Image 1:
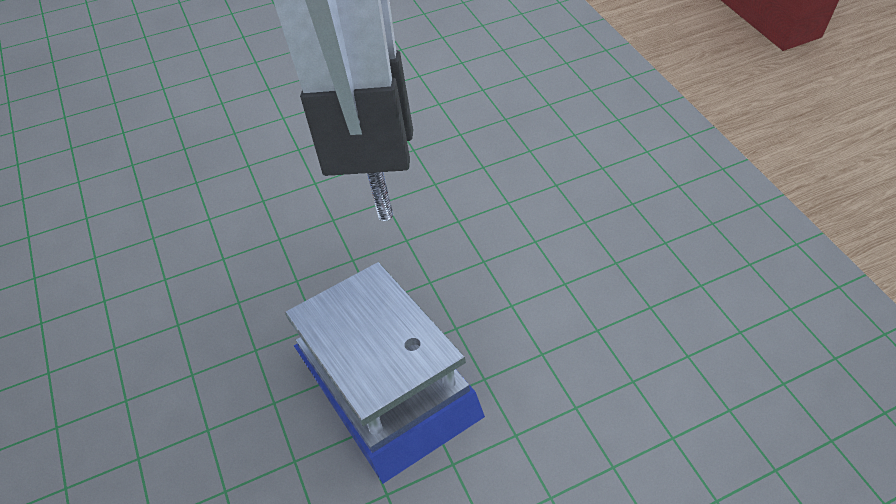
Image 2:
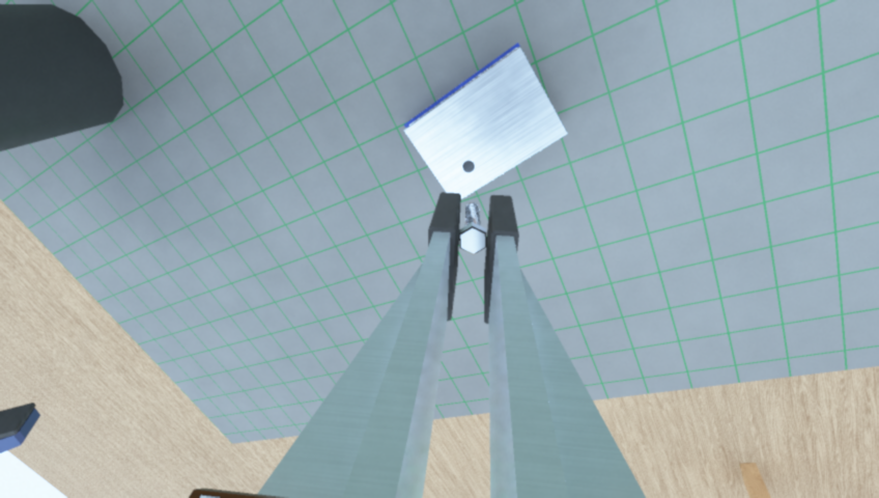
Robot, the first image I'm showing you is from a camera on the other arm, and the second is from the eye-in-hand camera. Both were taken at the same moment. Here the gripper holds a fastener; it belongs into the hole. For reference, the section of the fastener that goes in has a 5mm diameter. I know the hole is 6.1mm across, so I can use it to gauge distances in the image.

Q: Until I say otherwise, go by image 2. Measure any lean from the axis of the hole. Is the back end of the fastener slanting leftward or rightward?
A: It slants rightward.

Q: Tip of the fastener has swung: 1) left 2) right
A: 1

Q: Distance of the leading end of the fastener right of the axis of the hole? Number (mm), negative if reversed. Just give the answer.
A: +3.4

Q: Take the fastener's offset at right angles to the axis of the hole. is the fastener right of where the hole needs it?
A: yes

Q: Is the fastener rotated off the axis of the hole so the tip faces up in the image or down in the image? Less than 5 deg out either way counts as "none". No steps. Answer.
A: none

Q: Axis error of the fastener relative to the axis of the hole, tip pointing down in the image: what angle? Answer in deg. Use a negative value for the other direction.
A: +1
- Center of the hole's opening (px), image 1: (412, 344)
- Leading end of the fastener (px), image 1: (385, 216)
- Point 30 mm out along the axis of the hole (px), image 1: (400, 290)
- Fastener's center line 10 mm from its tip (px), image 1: (379, 191)
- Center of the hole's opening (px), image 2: (468, 166)
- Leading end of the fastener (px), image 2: (472, 208)
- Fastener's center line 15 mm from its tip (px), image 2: (472, 223)
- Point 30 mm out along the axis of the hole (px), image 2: (466, 183)
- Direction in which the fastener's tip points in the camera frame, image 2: [0.07, -0.40, 0.91]
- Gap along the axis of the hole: 60.9 mm
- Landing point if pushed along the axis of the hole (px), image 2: (475, 166)
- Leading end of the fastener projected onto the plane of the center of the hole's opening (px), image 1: (412, 337)

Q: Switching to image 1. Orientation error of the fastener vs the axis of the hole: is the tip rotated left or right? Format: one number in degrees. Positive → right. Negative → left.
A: +1

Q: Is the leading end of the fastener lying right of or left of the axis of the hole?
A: Right

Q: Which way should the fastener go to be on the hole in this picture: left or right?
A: left

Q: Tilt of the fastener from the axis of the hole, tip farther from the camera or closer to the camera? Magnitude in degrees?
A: 2 deg closer

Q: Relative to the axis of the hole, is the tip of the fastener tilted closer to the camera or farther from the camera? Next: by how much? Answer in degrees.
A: 2 deg closer
